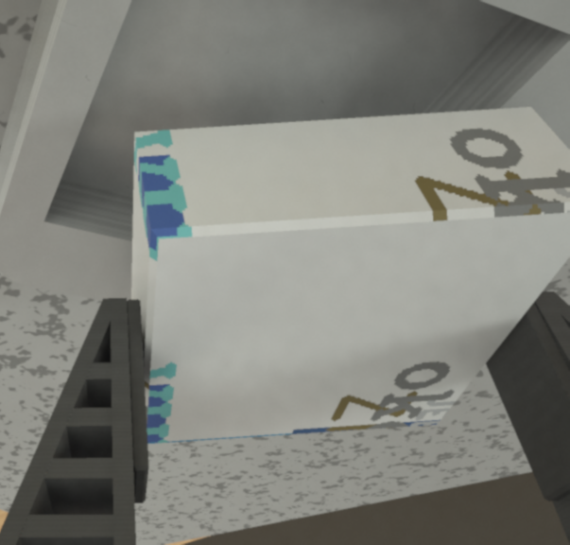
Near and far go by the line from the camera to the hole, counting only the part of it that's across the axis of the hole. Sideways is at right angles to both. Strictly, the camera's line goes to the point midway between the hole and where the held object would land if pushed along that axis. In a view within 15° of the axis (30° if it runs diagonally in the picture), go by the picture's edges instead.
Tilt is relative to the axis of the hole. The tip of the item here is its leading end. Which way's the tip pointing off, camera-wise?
Away from the camera.
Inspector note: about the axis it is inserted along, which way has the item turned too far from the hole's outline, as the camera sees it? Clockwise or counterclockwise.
counterclockwise
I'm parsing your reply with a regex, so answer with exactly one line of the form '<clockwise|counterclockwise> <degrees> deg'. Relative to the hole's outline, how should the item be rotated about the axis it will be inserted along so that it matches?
clockwise 20 deg
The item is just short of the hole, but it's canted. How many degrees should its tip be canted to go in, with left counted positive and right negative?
-4°
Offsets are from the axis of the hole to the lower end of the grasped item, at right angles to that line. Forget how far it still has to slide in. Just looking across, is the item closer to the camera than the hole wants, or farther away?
farther away
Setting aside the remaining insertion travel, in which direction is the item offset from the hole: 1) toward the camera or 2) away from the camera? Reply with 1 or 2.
2
